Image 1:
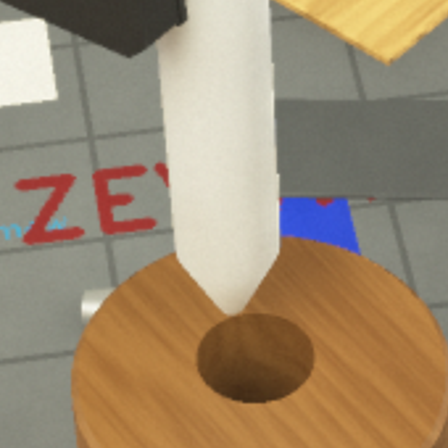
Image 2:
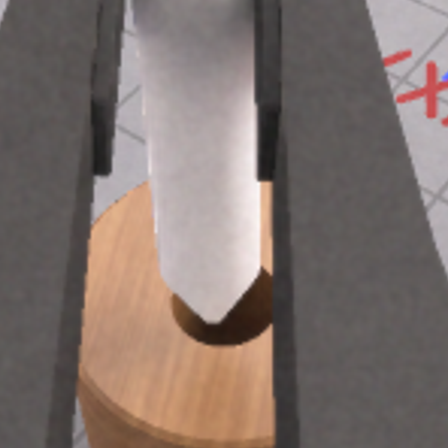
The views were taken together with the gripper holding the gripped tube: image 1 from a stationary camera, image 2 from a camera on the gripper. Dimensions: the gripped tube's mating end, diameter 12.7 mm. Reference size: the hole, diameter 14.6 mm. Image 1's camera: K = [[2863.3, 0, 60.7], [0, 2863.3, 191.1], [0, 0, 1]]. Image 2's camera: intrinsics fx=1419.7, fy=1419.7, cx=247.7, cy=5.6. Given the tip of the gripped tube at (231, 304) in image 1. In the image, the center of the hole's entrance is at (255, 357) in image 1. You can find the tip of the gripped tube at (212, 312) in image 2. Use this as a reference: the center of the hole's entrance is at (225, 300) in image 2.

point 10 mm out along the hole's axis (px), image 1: (253, 303)
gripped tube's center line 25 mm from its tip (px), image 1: (222, 166)
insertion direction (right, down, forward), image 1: [0.07, 0.69, 0.72]
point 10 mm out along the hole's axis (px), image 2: (221, 255)
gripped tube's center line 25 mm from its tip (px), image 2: (205, 189)
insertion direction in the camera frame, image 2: [0.04, 0.72, 0.69]
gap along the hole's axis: 5 mm
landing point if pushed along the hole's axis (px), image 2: (214, 333)
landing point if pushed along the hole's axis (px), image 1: (232, 330)
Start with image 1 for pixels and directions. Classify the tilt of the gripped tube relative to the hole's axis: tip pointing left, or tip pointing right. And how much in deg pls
1° right
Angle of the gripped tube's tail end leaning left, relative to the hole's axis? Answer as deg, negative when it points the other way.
1
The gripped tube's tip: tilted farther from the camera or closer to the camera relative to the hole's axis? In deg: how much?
1° farther
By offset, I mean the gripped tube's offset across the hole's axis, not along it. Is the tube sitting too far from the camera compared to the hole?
Yes
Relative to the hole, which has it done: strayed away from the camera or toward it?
away
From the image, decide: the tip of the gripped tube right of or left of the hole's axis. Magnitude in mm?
3 mm left
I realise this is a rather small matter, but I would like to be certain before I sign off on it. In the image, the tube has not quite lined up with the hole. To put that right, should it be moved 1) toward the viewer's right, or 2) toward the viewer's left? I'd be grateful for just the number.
1
